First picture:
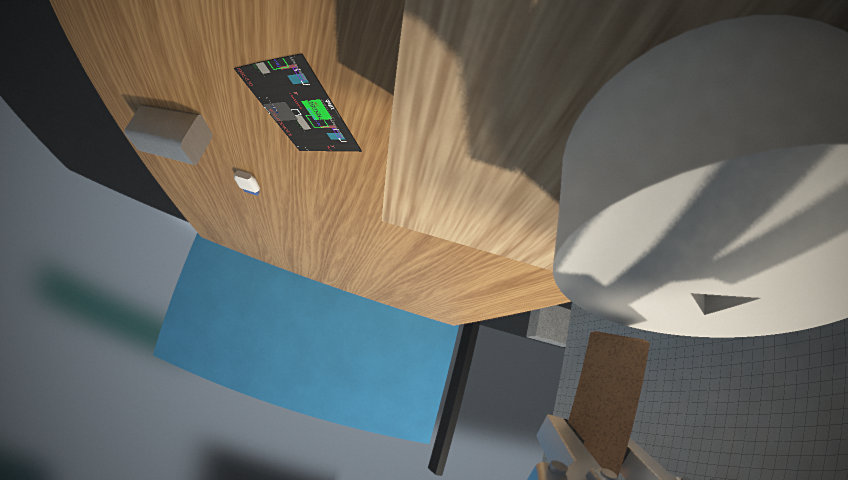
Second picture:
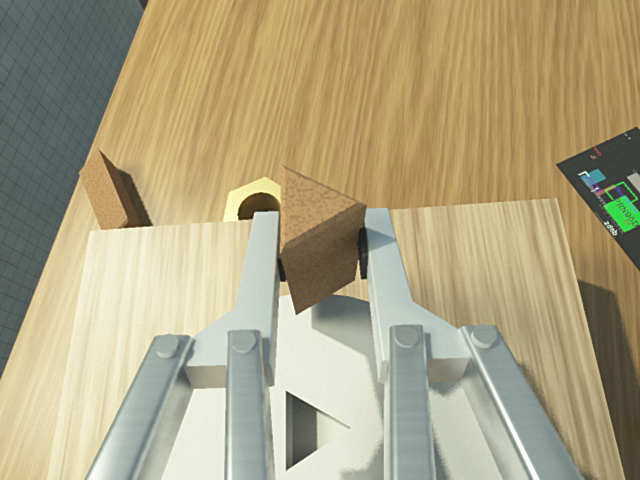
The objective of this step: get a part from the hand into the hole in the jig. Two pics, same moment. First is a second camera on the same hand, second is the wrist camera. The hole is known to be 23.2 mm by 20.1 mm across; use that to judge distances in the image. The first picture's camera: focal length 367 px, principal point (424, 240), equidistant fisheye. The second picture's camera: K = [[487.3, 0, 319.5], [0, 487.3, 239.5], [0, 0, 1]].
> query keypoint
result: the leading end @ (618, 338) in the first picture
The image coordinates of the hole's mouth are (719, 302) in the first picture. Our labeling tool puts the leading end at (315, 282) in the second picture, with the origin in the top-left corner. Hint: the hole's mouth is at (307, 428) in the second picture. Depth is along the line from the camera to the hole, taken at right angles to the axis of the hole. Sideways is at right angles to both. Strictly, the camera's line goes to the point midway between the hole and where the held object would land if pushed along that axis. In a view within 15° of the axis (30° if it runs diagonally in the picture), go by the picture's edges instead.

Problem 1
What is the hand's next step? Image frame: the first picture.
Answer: Tilt the part's back end 4 deg to the right and 4 deg further from the camera, pivoting on its leading end. Move the part 33.8 mm to the right and 29.6 mm nearer to the camera. Then slide it straight in.
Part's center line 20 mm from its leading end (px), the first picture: (607, 392)
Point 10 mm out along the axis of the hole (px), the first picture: (718, 337)
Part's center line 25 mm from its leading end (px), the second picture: (313, 255)
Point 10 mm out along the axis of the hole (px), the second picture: (302, 427)
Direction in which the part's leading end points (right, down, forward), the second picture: [0.02, 0.39, 0.92]
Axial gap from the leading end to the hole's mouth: 5.0 mm
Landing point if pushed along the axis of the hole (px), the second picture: (317, 287)
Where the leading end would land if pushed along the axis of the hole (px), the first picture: (619, 325)
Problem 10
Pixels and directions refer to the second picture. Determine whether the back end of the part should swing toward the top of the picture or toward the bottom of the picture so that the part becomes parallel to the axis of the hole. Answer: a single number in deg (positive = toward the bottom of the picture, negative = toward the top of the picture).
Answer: 0
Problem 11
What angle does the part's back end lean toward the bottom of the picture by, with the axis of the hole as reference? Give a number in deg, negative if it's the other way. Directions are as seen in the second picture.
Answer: 0
